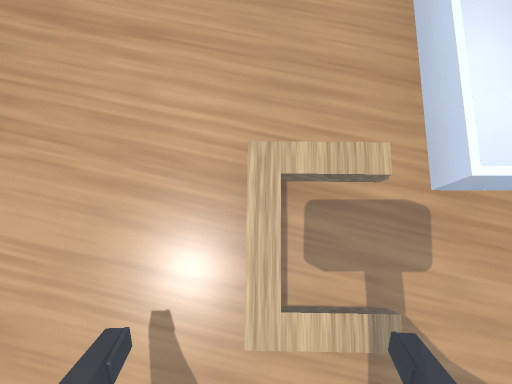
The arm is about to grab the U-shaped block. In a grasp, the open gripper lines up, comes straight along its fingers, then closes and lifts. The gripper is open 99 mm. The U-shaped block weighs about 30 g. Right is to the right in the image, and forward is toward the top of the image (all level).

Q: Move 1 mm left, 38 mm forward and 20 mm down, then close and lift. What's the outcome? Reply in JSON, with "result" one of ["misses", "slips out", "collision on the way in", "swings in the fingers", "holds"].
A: {"result": "holds"}

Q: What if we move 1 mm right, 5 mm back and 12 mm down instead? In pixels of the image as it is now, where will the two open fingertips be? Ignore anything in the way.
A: (143, 341) and (380, 345)

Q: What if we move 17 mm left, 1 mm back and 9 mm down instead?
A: (99, 333) and (340, 337)
